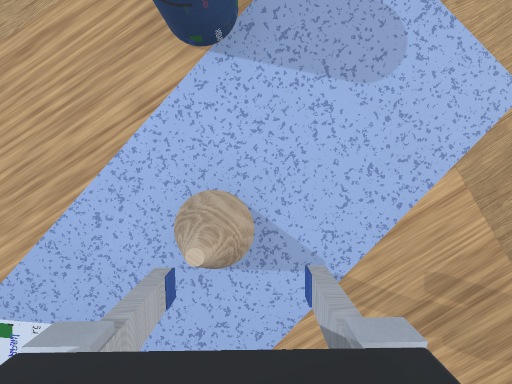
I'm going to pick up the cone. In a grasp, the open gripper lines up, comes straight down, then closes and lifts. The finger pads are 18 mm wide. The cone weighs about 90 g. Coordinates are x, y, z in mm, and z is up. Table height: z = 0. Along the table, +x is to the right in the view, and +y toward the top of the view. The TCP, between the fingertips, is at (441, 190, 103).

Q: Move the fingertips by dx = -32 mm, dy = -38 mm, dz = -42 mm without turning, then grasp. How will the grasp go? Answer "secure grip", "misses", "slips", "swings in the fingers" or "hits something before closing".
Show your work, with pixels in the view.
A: Open fingertips: (150, 309) and (250, 307)
Their height above the table: 61 mm
Way in: clear.
Between the pads: nothing. They close 22 mm to the side of it.
Answer: misses

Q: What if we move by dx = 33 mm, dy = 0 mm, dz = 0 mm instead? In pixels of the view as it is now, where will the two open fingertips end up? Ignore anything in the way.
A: (232, 282) and (361, 280)

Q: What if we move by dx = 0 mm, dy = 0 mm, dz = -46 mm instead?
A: (193, 257) and (293, 256)

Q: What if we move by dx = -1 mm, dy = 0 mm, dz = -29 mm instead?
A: (186, 264) and (295, 263)

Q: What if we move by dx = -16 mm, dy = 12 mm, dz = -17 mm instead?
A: (158, 253) and (275, 251)

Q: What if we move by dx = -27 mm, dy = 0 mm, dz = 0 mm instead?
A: (128, 282) and (257, 280)

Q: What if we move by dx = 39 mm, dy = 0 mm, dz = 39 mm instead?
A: (238, 318) and (409, 316)

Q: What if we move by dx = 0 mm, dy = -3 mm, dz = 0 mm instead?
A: (175, 288) and (304, 286)
